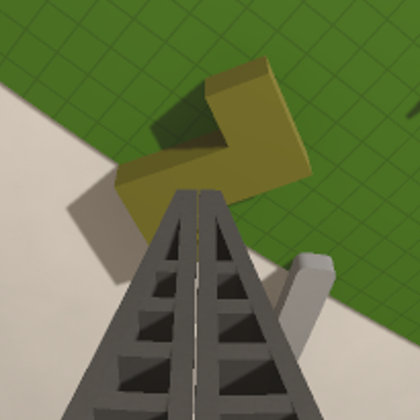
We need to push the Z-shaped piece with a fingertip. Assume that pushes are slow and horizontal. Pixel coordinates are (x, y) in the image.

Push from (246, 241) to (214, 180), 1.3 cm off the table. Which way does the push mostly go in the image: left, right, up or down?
up

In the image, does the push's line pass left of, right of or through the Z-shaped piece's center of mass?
Through it

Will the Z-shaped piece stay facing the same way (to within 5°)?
Yes.
